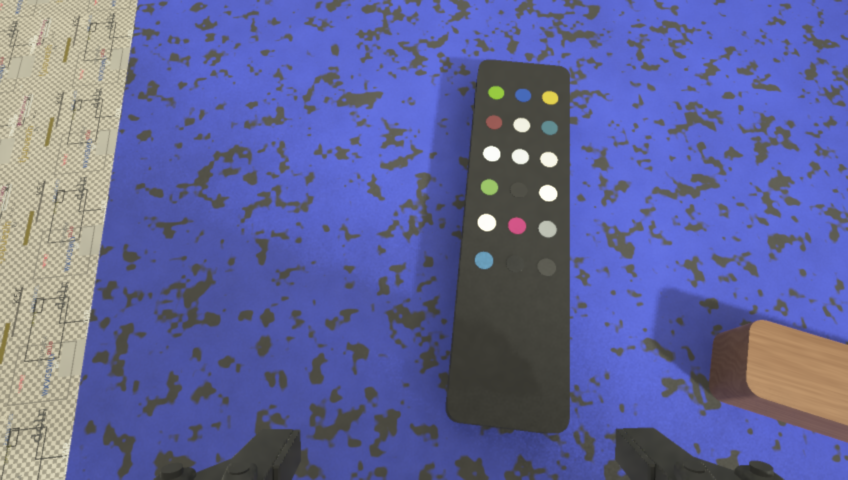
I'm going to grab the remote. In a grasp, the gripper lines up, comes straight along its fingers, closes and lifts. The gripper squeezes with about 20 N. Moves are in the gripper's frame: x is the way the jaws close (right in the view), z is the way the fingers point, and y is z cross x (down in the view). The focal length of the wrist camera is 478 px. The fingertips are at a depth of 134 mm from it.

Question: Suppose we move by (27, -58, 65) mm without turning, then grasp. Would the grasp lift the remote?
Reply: Yes.
